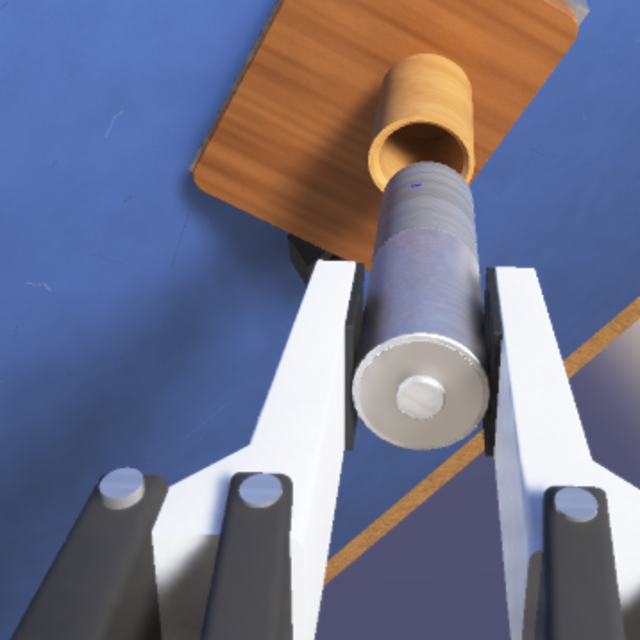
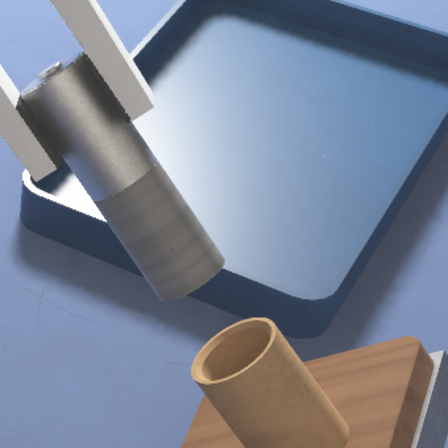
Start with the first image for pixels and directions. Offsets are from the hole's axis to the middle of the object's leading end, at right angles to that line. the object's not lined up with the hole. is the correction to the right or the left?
to the left
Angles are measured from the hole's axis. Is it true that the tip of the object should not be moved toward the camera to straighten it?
No
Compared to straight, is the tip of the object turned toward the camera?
No
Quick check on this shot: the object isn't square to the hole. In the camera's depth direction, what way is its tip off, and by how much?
Away from the camera, 10°
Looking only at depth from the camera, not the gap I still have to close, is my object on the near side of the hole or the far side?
It's on the near side.
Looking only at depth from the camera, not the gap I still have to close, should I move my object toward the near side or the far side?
Toward the far side.
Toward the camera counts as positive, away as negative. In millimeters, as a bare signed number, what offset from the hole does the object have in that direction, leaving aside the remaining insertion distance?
3.2
